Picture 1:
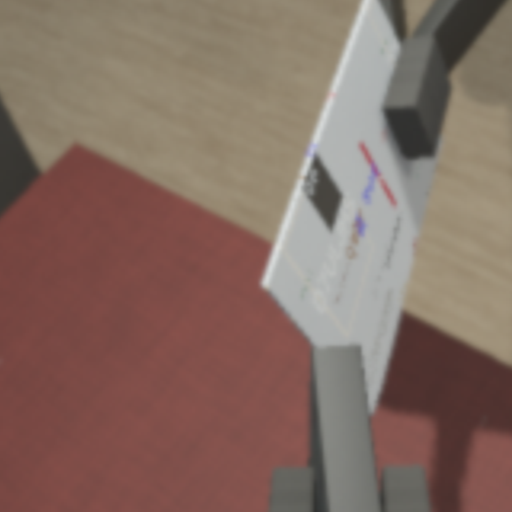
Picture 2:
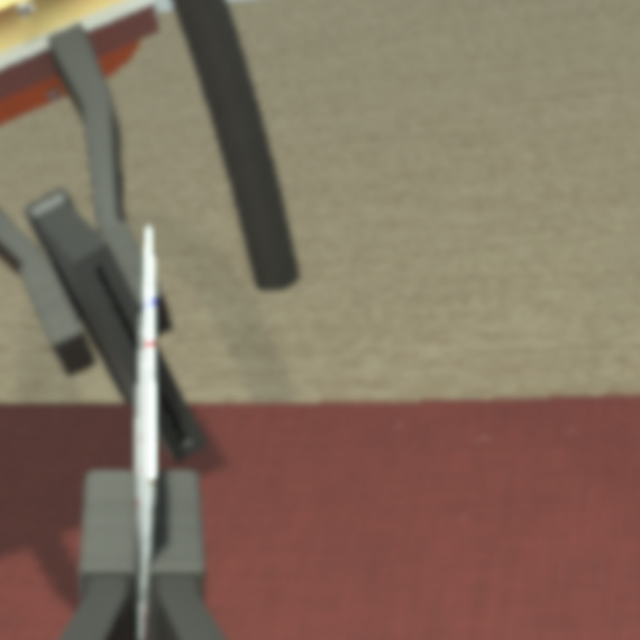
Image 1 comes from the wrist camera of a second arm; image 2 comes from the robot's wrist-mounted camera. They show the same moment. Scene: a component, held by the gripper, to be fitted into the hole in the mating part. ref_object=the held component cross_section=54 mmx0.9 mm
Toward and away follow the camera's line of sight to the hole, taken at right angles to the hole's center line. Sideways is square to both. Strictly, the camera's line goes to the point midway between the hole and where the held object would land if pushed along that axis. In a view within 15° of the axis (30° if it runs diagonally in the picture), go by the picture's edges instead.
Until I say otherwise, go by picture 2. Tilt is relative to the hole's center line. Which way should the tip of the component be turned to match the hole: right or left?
Left
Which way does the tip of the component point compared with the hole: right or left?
Right
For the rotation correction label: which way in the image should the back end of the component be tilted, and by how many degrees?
Right, 19°
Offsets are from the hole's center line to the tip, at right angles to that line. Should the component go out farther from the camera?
Yes
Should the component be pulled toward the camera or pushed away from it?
pushed
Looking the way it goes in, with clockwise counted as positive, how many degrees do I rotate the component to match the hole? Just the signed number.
-26
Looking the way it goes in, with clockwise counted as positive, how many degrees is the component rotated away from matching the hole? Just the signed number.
+26
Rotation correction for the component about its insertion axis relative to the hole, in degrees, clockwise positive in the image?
-26
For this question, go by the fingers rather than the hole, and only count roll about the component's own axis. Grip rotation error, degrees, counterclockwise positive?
-3°
